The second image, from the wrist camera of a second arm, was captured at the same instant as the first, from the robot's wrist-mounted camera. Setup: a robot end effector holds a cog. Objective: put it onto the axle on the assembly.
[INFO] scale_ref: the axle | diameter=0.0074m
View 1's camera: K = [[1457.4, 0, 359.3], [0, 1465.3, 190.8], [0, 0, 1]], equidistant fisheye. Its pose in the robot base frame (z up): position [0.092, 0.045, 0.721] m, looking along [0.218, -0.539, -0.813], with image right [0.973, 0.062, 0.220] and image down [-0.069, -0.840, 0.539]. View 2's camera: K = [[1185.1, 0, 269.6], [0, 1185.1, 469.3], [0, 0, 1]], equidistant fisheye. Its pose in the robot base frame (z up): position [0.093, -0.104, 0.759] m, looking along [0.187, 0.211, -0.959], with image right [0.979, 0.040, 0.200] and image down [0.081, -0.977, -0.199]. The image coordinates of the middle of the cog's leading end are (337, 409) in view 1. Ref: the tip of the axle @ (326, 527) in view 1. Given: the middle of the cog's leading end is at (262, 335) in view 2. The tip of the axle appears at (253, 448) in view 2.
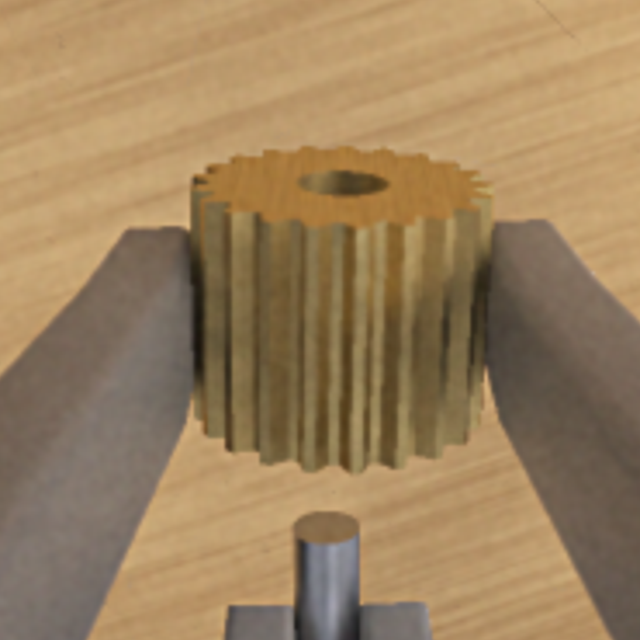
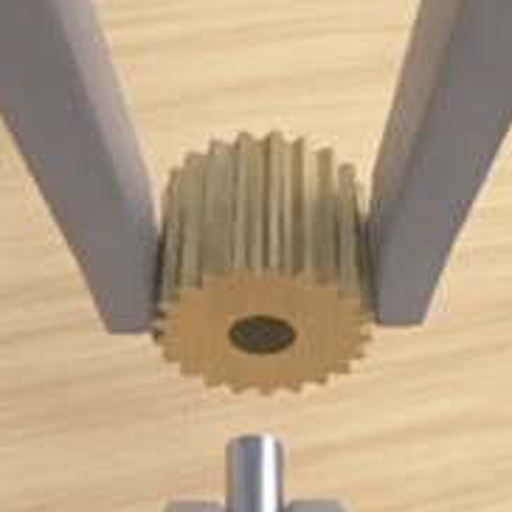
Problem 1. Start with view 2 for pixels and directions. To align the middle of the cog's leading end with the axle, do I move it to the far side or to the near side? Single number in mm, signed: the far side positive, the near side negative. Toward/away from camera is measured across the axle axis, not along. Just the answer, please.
2.7
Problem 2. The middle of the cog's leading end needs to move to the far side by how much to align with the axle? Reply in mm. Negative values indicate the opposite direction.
2.7
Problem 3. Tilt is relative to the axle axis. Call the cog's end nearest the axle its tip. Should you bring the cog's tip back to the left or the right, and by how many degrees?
The right, 1.6°
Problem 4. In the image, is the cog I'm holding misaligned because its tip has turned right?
No
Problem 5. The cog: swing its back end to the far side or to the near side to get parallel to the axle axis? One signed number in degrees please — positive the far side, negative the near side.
-1.1
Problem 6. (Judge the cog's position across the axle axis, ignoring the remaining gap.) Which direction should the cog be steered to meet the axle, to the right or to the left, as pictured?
It should be steered to the left.
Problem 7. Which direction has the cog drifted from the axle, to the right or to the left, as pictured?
It has drifted to the right.
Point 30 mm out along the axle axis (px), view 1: (322, 265)
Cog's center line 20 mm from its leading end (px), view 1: (341, 220)
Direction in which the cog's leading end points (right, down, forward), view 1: [-0.03, 0.96, 0.27]
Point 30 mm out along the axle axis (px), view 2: (251, 262)
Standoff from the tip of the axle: 15.5 mm
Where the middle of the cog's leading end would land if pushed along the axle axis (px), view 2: (263, 437)
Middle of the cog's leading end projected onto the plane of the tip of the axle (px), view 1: (338, 540)
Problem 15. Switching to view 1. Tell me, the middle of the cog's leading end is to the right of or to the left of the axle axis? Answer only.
Right
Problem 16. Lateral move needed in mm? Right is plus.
-1.3 mm
